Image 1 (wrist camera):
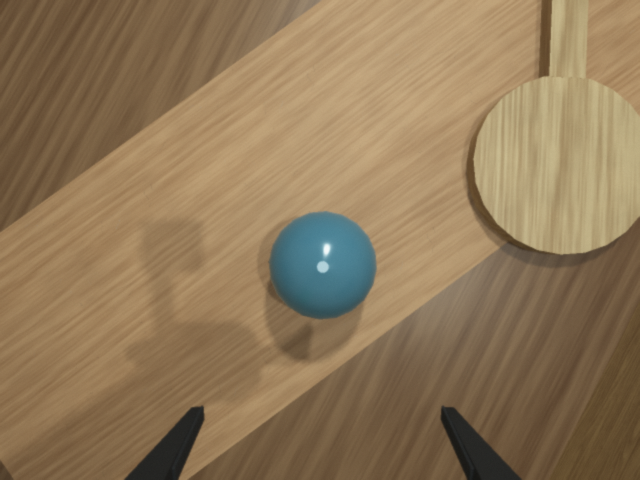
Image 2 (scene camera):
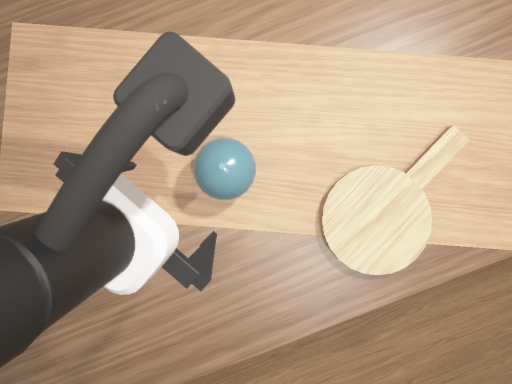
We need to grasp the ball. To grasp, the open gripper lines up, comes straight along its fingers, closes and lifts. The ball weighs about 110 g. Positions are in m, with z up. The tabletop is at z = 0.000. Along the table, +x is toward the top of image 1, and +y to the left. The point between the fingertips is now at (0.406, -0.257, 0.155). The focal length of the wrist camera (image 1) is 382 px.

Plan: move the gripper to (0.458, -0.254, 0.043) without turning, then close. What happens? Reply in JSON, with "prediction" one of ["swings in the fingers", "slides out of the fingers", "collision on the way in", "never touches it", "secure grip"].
{"prediction": "secure grip"}

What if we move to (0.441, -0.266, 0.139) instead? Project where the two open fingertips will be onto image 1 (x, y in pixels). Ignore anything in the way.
(241, 301) and (449, 301)

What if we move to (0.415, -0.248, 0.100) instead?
(221, 345) and (386, 345)
